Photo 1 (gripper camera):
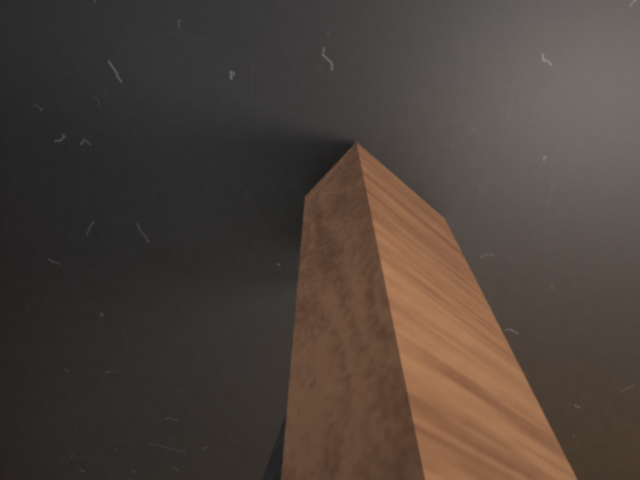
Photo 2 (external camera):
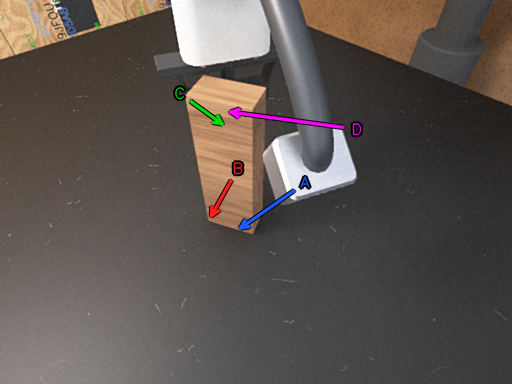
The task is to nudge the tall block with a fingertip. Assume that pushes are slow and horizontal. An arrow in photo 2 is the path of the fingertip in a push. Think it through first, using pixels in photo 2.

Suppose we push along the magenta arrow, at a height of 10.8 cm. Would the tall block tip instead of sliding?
Center of mass: (231, 166)
Path: (342, 127) to (230, 112)
The push is 10.8 cm up, and the edge of the base is 2.1 cm past the center of mass.
Tipping takes table friction over about 0.2, and most tables have more.
Answer: Yes.
